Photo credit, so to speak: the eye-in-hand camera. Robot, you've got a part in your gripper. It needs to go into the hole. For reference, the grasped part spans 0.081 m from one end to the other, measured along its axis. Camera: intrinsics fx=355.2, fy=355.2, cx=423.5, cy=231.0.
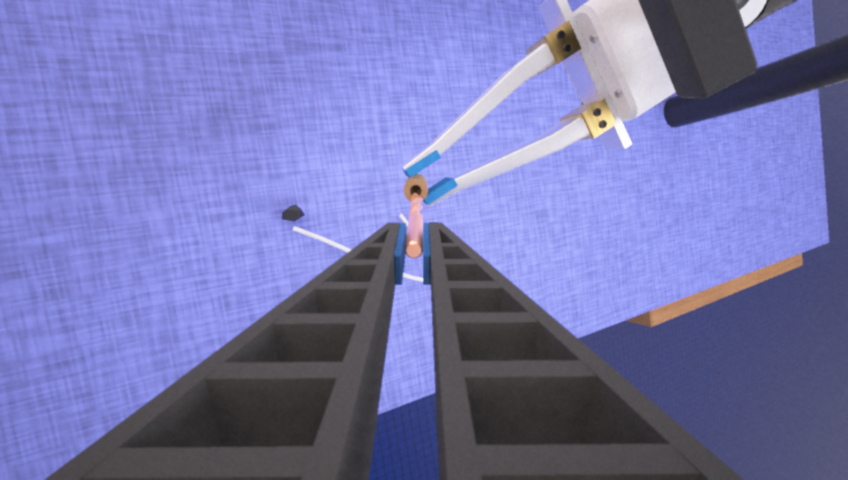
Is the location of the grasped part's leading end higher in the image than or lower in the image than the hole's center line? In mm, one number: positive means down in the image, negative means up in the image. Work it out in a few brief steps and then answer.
Leading end at (417, 197), hole at (415, 190)
Gap along the axis ≈ 0.2 mm
Pushed straight in, it lands at (417, 197)
Its miss has a component of 6.9 px down in the image
Scale that way ≈ 1.76 px/mm
Offset = 6.9 / 1.76 = 3.9 mm
So: +3.9
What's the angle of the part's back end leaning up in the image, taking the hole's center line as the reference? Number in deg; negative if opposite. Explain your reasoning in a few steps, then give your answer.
Leading end at (417, 197)
50 mm back along its center line: (415, 224)
If it were straight, that would be at (415, 220)
The difference has a component of 3.6 px down in the image
At about 2.25 px/mm, that's 3.6 / 2.25 = 1.6 mm
Its back end leans asin(1.6 / 50) = 2° that way, so its leading end points up in the image
So: -2
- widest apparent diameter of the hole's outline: 12 px
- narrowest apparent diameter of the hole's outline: 12 px
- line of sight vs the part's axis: 13°
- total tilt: 2°
